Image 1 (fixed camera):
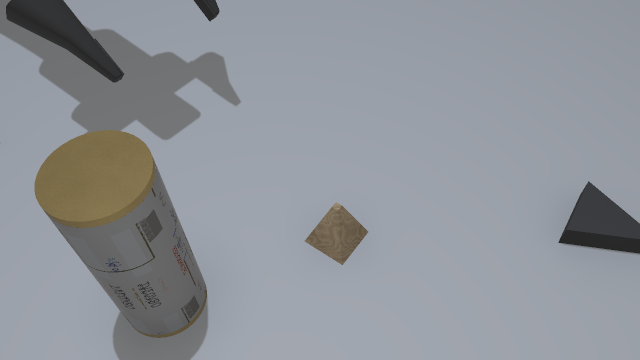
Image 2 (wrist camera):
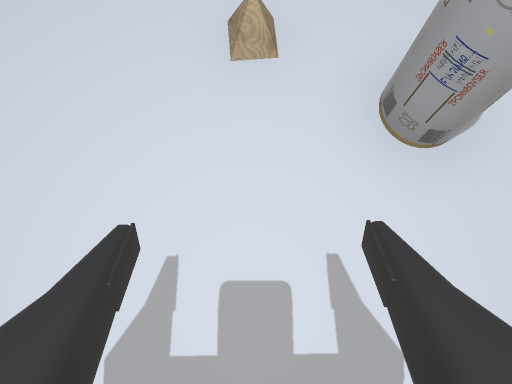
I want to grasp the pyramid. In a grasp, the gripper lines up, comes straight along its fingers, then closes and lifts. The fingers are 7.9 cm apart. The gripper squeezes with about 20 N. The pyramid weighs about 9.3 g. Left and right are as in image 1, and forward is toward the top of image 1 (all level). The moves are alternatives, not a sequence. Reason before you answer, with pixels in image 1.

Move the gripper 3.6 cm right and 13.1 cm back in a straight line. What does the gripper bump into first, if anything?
Path of the gripper's tip: (169, 46) to (194, 202)
Height above the table: 8.8 cm to 8.8 cm
After 8.8 cm, a finger hits the can at (122, 182).
Answer: The can

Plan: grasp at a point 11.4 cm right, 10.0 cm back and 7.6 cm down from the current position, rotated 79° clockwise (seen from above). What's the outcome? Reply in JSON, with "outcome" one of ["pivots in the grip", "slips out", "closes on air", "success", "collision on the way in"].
Open fingertips: (288, 204) and (390, 251)
Their height above the table: 1.2 cm
Way in: clear.
The fingers overlap it by 1.4 cm from their tips.
Width at the pads: 2.6 cm
Once gripped, the pads press on it about 20° from head-on.
Weight: about 9.3 g
Center of mass: (336, 228)
The pads can hold that.
Answer: {"outcome": "success"}

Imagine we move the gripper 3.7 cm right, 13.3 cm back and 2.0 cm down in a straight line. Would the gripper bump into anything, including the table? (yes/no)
Path of the gripper's tip: (169, 46) to (203, 224)
Height above the table: 8.8 cm to 6.8 cm
After 8.8 cm, a finger hits the can at (129, 195).
Answer: yes

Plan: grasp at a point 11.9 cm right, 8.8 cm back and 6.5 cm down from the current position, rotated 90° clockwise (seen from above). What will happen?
Open fingertips: (302, 173) and (392, 234)
Their height above the table: 2.3 cm
Way in: clear.
Between the pads: nothing. They close 0.3 cm short of it.
Answer: The fingers miss it, and close on air.

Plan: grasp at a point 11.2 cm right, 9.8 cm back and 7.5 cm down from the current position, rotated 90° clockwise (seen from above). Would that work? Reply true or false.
Open fingertips: (291, 193) and (380, 256)
Their height above the table: 1.3 cm
Way in: clear.
The fingers overlap it by 1.3 cm from their tips.
Width at the pads: 2.5 cm
Once gripped, the pads press on it about 20° from head-on.
Weight: about 9.3 g
Center of mass: (336, 228)
The pads can hold that.
Answer: true

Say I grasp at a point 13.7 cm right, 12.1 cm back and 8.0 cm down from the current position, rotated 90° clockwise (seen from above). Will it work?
Open fingertips: (327, 224) and (422, 292)
Their height above the table: 0.8 cm
Way in: a finger hits the pyramid at (334, 206).
Answer: No
